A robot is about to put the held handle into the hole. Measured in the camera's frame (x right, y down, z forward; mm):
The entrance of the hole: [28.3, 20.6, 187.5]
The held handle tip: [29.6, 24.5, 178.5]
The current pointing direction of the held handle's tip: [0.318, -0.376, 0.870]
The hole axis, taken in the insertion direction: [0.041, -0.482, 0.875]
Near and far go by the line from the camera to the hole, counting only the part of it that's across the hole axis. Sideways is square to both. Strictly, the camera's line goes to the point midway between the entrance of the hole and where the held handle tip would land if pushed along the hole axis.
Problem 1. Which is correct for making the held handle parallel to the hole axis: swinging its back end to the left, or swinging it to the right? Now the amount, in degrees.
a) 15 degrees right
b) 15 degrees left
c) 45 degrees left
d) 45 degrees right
a

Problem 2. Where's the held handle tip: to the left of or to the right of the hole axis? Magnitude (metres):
Right, 0.0018 m

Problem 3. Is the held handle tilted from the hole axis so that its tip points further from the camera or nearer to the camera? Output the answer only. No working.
Further
